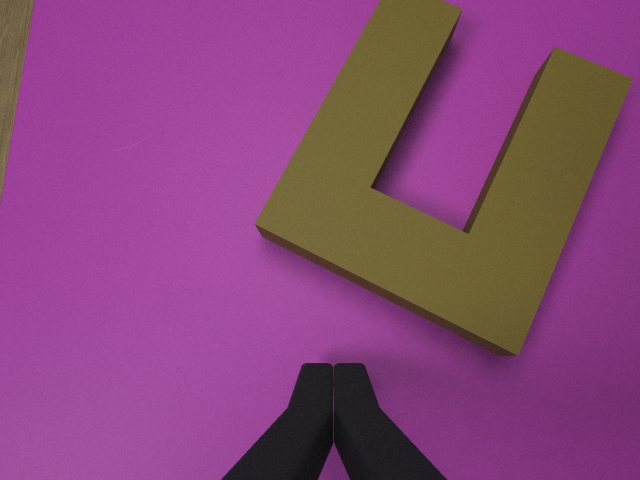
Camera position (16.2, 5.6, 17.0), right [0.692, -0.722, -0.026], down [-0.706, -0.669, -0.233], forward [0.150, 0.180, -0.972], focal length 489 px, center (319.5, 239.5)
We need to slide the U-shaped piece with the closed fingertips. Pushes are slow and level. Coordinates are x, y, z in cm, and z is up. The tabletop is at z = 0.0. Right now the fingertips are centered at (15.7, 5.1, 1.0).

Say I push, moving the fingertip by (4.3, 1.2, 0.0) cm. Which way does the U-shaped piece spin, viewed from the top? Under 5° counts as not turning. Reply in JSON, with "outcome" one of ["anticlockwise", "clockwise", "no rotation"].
{"outcome": "no rotation"}

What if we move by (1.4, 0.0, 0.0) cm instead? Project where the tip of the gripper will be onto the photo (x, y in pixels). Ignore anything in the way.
(363, 348)
